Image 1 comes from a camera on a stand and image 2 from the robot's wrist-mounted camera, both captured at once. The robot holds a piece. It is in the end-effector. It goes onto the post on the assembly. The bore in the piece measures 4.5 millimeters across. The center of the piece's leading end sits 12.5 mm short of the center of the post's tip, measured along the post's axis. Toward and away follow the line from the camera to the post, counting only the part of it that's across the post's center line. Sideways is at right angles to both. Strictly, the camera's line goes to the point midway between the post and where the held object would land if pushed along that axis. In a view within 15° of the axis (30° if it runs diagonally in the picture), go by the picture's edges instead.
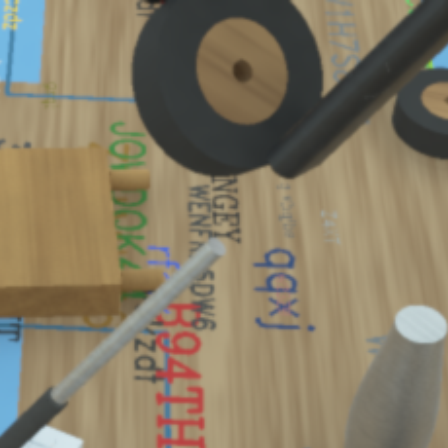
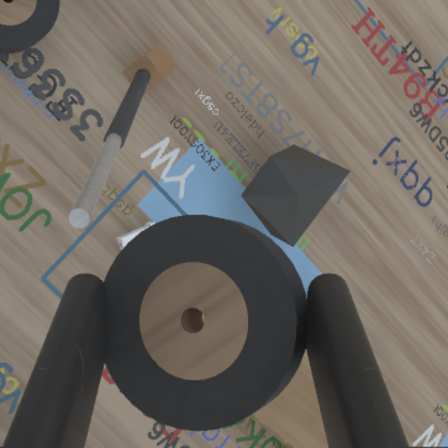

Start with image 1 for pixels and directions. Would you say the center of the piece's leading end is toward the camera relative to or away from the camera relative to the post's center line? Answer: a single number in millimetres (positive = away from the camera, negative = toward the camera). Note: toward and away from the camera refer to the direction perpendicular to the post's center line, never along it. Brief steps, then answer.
Image 1: leading end at (212, 84), post at (217, 246)
Image 2: leading end at (213, 316), post at (79, 218)
Let g be the gap along the axis, d the offset away from image 1's camera, and s the offset to the right in image 1
s ≈ -23.4 mm
In image 1 it looks 21.4 mm out along the axis: 0.81 g + 0.58 d + 0.03 s = 21.4
In image 2 it looks 30.9 mm across the axis (right is positive): 0.59 d - 0.8 s = 30.9
Solving: g = 12.5 mm, d = 20.6 mm
Answer: 20.6

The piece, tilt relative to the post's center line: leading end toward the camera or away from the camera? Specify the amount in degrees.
Away, 27°
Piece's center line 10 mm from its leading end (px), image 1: (238, 73)
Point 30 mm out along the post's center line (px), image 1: (313, 154)
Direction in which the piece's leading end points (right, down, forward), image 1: [-0.43, 0.00, 0.90]
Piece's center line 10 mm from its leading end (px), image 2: (195, 319)
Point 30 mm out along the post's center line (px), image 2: (50, 282)
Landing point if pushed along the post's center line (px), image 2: (212, 288)
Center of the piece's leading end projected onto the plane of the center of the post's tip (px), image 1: (176, 123)
